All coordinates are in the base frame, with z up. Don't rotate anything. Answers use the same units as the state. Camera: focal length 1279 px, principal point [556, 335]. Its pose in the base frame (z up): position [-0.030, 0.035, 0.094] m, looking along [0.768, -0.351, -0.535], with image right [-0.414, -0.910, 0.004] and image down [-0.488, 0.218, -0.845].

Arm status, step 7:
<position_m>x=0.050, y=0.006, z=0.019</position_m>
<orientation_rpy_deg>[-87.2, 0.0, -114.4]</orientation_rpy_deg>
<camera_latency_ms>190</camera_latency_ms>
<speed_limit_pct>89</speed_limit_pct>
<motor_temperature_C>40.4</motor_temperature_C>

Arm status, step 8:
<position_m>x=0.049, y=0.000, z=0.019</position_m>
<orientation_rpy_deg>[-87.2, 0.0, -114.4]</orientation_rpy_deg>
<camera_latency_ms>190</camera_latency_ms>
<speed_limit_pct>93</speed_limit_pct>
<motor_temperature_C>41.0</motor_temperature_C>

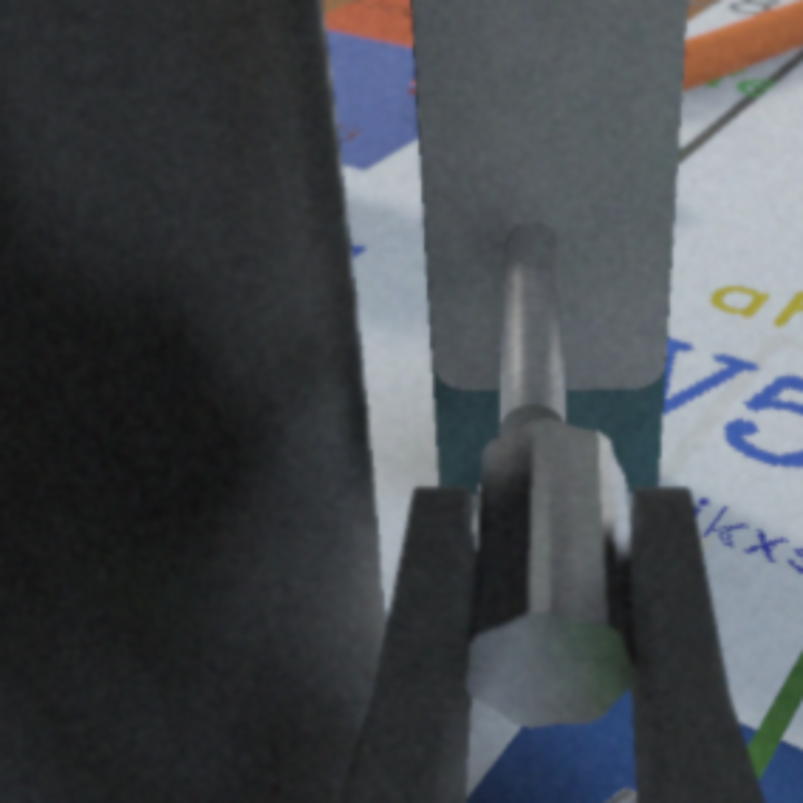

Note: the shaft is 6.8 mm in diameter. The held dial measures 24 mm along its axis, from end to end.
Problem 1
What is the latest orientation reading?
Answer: [-87.2, 0.0, -114.4]
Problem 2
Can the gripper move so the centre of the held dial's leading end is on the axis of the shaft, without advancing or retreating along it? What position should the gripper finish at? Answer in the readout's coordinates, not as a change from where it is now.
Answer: x=0.050, y=0.002, z=0.019
